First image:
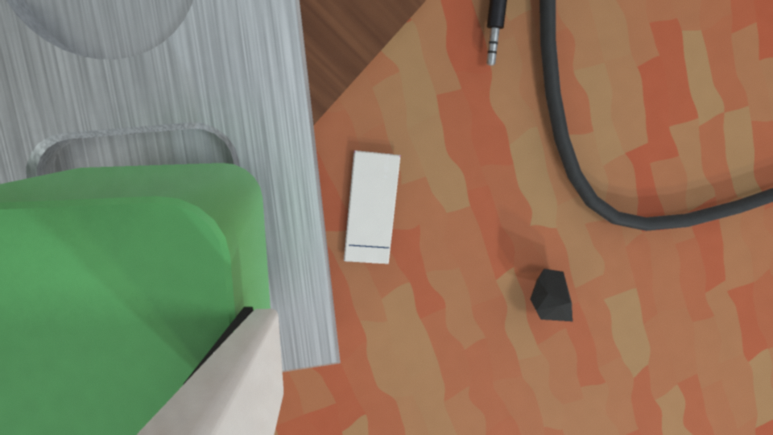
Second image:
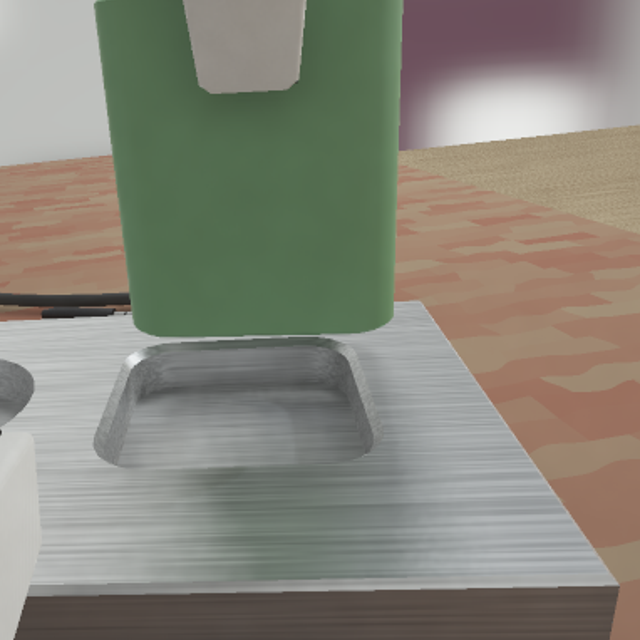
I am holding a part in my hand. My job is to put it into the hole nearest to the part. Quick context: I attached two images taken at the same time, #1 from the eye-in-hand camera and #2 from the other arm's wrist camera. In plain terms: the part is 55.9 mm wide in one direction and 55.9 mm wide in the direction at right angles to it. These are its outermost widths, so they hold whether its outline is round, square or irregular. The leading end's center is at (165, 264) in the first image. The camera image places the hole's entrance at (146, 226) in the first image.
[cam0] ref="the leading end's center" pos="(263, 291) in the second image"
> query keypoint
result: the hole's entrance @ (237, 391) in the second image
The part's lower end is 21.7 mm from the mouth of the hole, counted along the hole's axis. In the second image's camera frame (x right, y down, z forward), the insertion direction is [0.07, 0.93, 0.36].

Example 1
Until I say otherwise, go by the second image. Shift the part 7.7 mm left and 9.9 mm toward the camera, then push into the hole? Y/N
No. Turn the part 4° counterclockwise, as seen from its back end. Then make that move, and guide it straight in.
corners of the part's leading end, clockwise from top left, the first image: (45, 171), (257, 164), (270, 346), (74, 363)
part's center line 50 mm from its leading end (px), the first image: (92, 339)
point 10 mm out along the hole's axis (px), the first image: (136, 233)
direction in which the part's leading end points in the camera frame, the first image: [-0.16, -0.19, 0.97]
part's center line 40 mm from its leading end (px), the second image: (255, 119)
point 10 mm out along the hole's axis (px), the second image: (234, 353)
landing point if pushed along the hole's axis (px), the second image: (267, 371)
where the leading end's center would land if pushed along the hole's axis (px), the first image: (183, 246)
